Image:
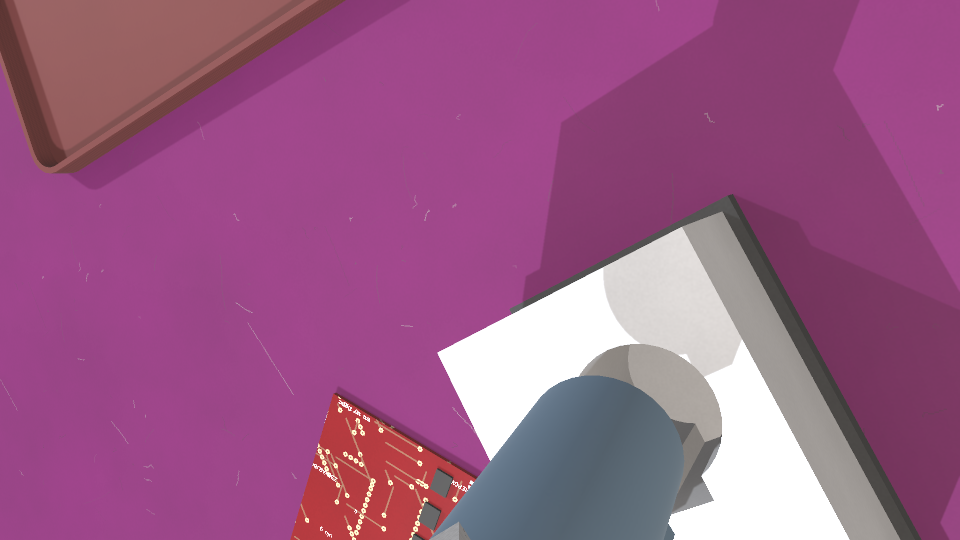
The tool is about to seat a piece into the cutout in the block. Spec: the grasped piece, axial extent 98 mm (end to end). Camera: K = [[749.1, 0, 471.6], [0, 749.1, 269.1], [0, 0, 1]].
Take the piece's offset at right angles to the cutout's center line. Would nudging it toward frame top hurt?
Yes

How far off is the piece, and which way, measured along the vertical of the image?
3.5 mm toward the top

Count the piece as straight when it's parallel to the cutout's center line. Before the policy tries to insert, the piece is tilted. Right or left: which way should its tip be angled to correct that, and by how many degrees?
Right, 3 degrees

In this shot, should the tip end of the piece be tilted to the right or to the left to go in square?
It should be tilted to the right.

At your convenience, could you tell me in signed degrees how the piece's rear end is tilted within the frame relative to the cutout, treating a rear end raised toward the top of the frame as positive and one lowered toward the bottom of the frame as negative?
-7°

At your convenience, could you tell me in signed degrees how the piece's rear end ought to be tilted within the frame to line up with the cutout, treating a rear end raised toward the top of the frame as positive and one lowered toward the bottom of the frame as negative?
+7°

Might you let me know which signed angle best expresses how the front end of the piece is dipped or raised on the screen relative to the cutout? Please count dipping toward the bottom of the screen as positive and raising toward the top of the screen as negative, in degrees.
-7°
